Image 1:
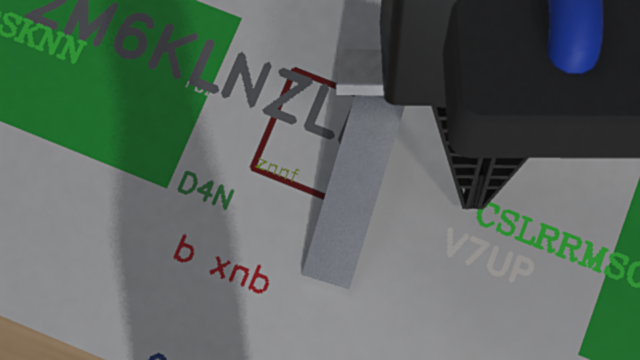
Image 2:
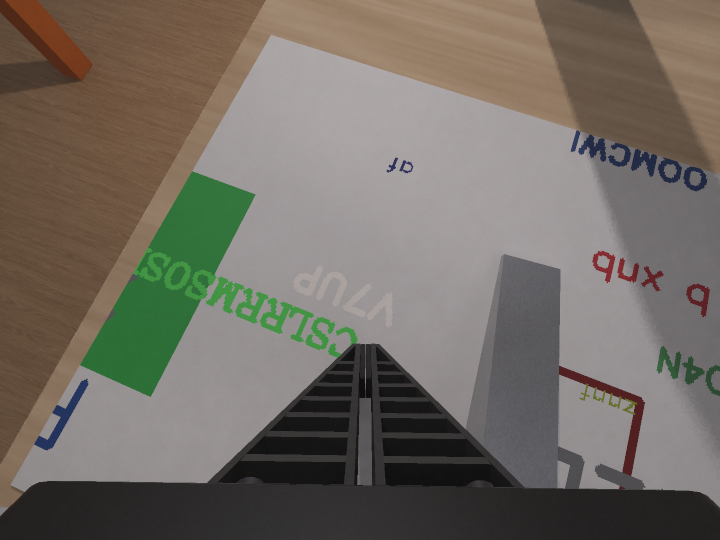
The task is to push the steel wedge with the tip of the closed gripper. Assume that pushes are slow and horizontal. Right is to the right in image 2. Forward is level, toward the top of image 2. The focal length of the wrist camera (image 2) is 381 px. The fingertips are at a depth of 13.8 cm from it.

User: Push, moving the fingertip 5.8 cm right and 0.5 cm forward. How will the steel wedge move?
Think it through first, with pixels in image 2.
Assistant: The push goes from [365, 352] to [523, 338].
In image 2, it goes mostly right.
The center of mass is at [513, 399].
The push's line passes above the center of mass.
Pushing right, above the center of mass, turns it clockwise.
Answer: It slides, and turns clockwise by about 30° (seen from above).

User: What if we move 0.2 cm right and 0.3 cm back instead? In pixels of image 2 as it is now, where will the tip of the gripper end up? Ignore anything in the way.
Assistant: [372, 362]
